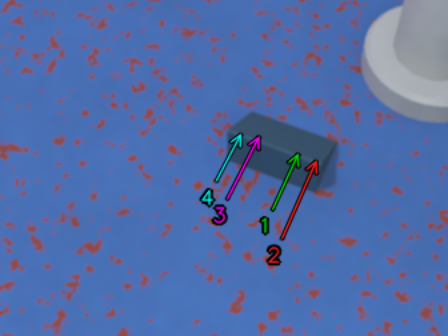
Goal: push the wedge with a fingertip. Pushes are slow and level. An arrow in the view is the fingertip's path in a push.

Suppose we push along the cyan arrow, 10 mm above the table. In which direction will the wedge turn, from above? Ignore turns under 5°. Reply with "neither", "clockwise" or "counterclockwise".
clockwise
